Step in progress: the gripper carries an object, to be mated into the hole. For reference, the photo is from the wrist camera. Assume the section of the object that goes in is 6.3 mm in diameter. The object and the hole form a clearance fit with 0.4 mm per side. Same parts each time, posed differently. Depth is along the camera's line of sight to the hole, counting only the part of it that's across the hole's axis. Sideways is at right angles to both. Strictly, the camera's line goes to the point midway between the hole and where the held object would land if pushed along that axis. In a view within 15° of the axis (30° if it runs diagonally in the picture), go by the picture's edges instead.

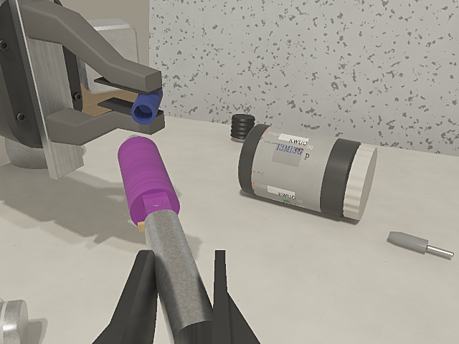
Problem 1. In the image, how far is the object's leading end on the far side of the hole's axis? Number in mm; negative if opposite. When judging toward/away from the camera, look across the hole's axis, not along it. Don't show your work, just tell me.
-1.7
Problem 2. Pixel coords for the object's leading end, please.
(134, 142)
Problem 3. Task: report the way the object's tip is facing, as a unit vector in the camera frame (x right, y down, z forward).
[-0.32, -0.49, 0.81]
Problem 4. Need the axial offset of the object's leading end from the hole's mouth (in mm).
28.0 mm

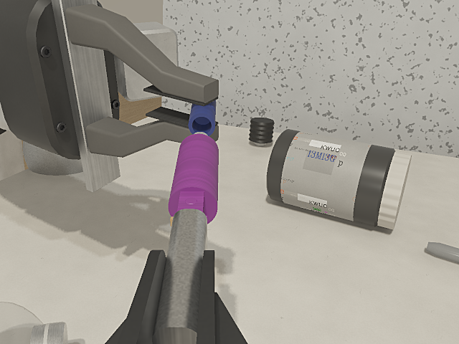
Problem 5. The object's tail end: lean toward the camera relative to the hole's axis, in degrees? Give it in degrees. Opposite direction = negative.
0
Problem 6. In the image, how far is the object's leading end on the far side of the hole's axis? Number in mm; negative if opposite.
0.0
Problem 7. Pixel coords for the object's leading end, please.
(200, 139)
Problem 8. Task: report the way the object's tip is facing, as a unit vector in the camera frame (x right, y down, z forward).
[-0.01, -0.51, 0.86]
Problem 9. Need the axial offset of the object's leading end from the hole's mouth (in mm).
11.6 mm

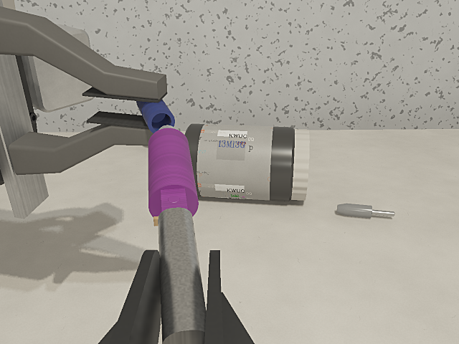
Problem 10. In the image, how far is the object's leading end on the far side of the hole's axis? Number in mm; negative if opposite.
-0.2
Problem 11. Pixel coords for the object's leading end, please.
(167, 133)
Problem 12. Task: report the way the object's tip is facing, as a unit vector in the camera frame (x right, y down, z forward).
[-0.16, -0.54, 0.83]
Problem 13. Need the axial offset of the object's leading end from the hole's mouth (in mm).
9.6 mm

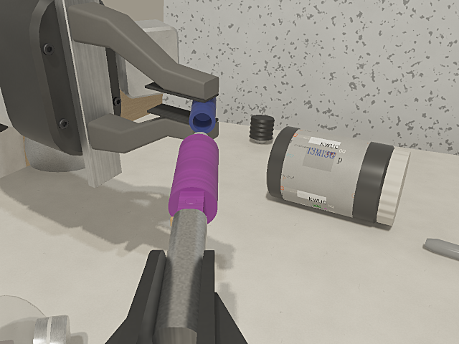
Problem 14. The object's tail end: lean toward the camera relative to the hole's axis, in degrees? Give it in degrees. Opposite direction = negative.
0
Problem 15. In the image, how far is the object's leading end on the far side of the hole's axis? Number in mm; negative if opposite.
0.0
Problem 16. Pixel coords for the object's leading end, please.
(200, 139)
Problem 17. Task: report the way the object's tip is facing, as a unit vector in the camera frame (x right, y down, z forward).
[-0.01, -0.51, 0.86]
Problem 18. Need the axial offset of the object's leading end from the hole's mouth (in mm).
14.7 mm

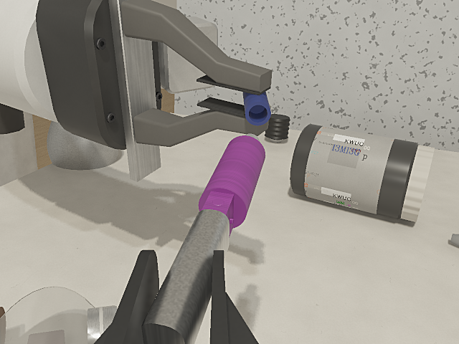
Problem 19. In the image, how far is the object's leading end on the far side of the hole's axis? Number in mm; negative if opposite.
0.7
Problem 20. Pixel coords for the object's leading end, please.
(250, 141)
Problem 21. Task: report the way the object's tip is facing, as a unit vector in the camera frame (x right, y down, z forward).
[0.23, -0.49, 0.84]
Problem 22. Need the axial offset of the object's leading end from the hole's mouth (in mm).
21.0 mm

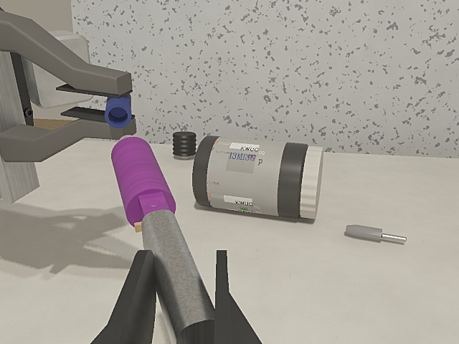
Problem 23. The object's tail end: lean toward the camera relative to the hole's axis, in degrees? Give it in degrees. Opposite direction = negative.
-2
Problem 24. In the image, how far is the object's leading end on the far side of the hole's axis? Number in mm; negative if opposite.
1.3
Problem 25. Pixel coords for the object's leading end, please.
(127, 143)
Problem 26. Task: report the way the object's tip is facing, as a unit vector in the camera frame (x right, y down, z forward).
[-0.35, -0.48, 0.80]
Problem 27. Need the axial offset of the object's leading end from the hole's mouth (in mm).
22.6 mm

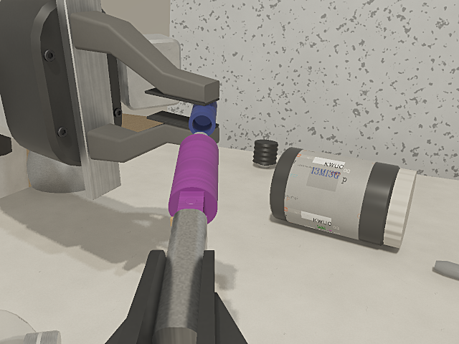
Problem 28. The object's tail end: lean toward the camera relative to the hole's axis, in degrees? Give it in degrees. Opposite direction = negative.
-4
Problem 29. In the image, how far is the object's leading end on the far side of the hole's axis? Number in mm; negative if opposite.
1.5
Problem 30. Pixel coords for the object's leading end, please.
(200, 139)
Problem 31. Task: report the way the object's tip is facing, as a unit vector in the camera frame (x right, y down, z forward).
[-0.01, -0.51, 0.86]
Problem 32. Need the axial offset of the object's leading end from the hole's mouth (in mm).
10.8 mm

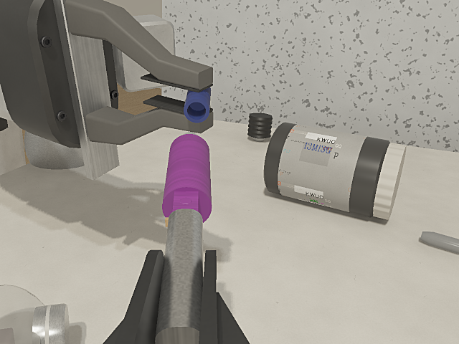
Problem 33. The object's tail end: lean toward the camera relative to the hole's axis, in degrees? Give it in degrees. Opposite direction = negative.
1
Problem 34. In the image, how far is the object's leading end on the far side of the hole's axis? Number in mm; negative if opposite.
2.5
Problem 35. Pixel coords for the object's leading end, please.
(190, 139)
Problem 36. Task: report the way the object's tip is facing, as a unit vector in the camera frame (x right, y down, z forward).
[-0.06, -0.50, 0.86]
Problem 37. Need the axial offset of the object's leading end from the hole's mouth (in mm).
20.1 mm
